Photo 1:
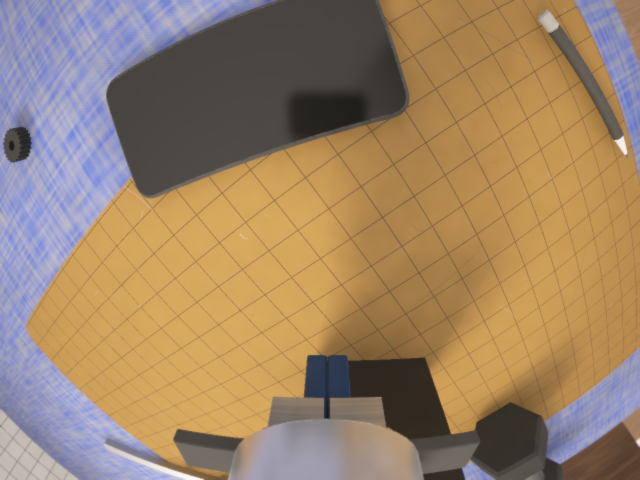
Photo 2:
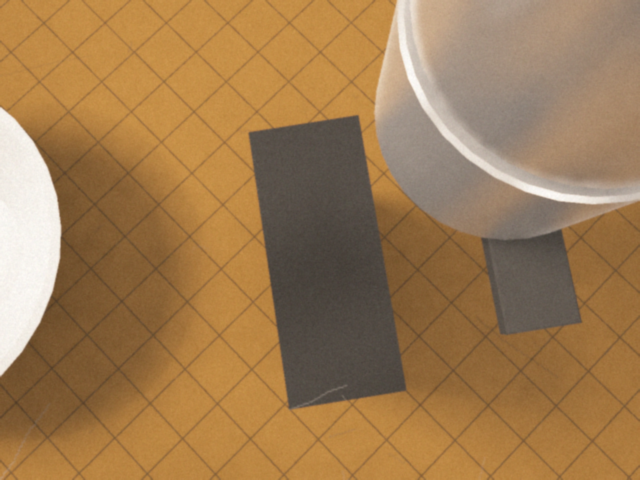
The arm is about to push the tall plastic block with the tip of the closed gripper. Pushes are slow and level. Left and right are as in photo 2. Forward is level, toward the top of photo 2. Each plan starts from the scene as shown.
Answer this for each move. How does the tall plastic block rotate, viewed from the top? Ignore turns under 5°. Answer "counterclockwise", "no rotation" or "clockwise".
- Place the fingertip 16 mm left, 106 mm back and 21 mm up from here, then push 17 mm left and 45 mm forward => no rotation
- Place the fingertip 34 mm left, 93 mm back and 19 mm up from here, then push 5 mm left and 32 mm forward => no rotation
